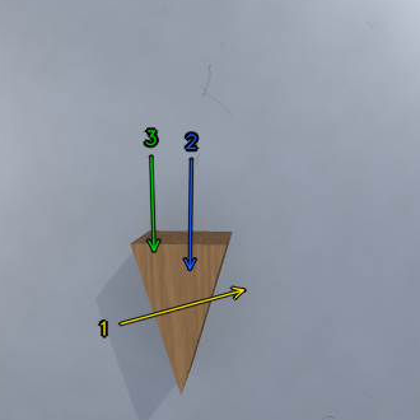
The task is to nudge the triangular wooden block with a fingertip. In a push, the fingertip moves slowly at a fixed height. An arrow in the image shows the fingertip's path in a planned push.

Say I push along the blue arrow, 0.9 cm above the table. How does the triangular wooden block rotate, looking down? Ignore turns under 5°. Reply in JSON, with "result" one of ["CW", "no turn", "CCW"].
{"result": "no turn"}

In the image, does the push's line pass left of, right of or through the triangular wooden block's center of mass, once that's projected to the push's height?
Through it

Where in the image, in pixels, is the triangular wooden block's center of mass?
(185, 286)

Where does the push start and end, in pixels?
From (191, 159) to (189, 269)
